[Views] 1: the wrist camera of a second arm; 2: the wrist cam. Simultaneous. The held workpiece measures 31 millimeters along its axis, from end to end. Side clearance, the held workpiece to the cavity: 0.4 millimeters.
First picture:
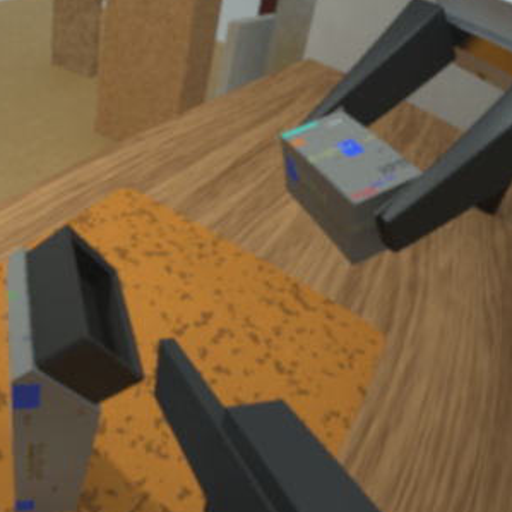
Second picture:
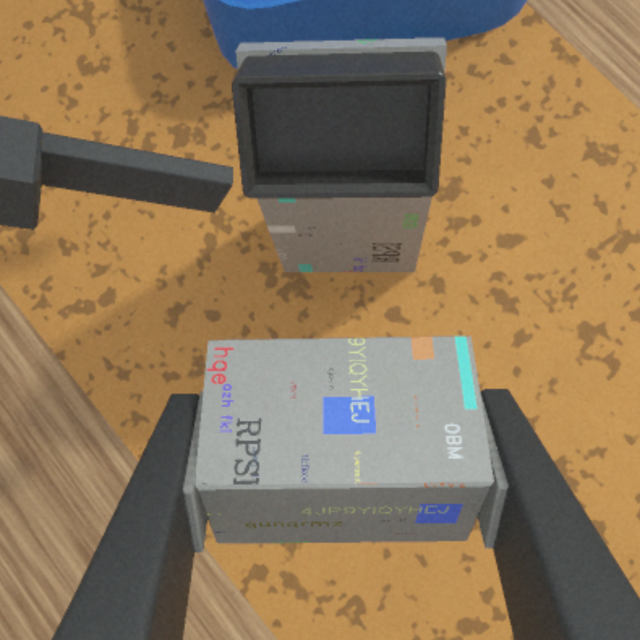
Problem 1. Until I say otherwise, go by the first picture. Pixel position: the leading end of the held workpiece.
(315, 196)

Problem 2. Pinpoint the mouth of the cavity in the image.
(104, 297)

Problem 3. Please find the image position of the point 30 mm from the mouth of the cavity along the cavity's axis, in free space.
(172, 254)

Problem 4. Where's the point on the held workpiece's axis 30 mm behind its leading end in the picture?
(377, 170)

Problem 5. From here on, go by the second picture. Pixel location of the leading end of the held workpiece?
(338, 375)

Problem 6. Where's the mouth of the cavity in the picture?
(338, 139)

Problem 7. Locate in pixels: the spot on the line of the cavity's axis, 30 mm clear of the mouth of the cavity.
(334, 182)

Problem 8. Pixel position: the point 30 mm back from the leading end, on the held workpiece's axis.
(342, 511)

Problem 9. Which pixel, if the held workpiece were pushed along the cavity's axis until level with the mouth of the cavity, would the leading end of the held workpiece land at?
(348, 199)

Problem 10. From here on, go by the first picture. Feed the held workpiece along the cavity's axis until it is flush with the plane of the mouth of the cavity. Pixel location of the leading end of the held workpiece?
(130, 315)

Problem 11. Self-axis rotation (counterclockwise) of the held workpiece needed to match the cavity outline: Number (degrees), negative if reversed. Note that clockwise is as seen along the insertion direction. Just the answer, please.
2

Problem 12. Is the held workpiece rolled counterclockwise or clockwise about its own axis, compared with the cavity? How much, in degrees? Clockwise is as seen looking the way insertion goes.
Clockwise, 2°

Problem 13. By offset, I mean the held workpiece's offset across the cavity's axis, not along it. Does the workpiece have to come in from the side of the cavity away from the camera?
Yes

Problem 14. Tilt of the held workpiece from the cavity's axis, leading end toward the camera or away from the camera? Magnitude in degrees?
Toward, 16°
